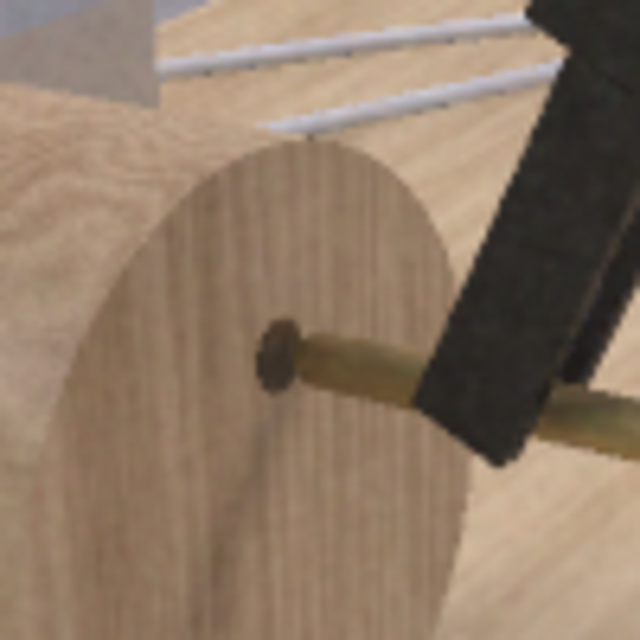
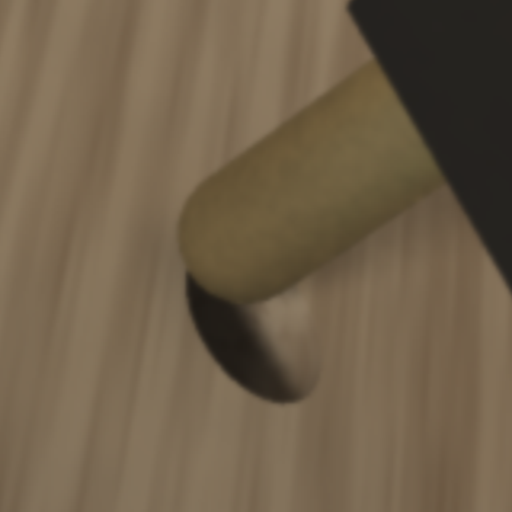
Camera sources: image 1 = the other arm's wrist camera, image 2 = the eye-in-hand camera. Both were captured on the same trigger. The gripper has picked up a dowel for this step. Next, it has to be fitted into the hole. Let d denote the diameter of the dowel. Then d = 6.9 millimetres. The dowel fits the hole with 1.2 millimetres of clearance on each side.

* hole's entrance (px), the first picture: (279, 356)
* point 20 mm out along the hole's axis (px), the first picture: (422, 388)
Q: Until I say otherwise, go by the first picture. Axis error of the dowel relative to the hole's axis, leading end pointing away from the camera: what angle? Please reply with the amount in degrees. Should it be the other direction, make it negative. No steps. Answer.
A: 0
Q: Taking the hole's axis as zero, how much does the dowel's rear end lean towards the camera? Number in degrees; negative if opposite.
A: 0
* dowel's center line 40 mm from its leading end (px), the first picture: (592, 420)
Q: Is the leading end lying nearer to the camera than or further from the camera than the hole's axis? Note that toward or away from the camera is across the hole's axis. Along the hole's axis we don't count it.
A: further
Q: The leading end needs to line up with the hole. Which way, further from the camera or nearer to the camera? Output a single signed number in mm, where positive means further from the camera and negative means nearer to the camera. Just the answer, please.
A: -3.9
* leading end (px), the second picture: (202, 264)
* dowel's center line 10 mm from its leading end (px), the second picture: (325, 178)
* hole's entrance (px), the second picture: (254, 319)
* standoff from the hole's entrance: 0.2 mm
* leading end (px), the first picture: (299, 355)
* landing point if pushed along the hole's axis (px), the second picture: (201, 265)
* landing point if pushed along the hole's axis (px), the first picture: (298, 355)
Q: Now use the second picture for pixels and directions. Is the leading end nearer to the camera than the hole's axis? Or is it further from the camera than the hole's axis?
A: nearer
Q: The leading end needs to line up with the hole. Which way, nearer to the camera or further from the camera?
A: further
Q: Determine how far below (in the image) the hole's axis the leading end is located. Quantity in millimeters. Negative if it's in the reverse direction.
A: -3.8
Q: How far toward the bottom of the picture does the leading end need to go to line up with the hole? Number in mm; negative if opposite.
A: 3.8
